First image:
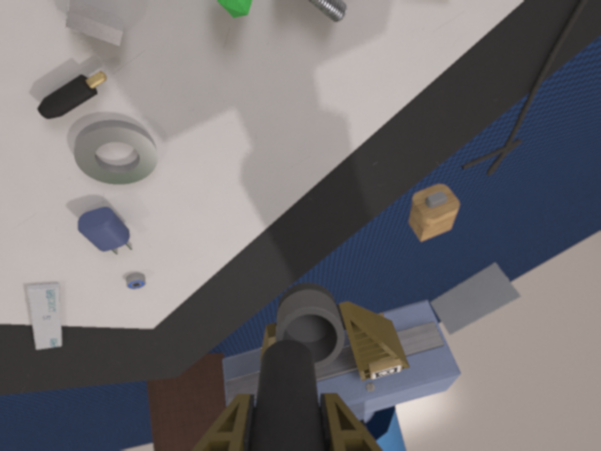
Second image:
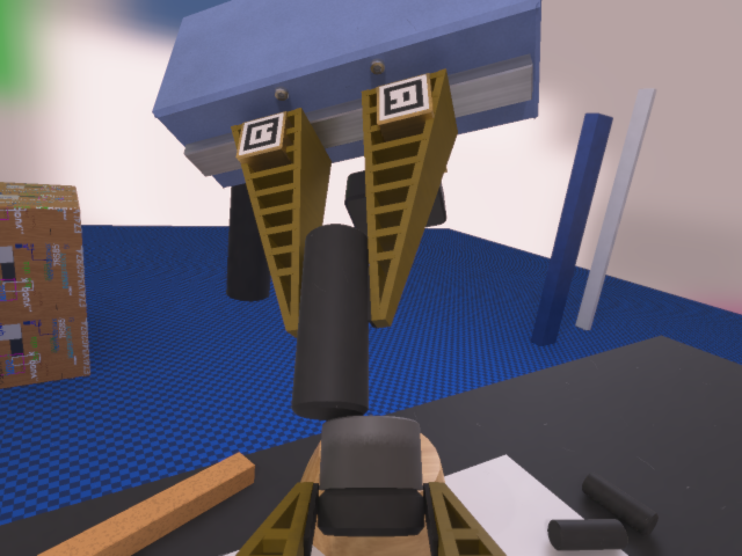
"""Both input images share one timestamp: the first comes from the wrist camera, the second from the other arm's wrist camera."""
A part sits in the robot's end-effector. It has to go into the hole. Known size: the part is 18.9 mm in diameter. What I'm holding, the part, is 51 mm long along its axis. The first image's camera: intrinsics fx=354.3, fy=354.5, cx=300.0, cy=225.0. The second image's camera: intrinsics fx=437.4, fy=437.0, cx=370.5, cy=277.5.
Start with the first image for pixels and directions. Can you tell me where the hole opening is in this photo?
[310, 339]
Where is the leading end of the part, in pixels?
[287, 361]
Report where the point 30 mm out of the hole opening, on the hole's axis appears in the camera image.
[316, 398]
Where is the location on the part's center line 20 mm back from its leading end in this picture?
[287, 401]
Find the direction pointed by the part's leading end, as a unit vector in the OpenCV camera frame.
[-0.03, -0.23, 0.97]
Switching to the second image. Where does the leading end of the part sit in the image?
[329, 414]
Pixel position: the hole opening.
[371, 424]
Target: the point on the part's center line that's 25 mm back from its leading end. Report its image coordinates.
[333, 319]
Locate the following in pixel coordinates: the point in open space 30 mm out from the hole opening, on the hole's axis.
[371, 315]
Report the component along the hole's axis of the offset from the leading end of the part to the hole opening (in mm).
1.4 mm
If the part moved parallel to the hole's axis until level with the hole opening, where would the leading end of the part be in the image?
[329, 420]
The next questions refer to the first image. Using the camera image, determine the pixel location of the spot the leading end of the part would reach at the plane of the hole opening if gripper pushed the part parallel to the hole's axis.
[287, 359]
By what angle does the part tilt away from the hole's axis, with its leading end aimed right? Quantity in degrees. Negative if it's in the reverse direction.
0
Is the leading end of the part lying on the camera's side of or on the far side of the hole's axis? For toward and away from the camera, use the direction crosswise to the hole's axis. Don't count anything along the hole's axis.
far side
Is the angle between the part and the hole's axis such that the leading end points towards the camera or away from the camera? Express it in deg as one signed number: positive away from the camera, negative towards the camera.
0
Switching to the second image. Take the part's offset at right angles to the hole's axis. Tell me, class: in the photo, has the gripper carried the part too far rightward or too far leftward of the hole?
It has carried it too far leftward.
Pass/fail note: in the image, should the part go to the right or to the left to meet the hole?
To the right
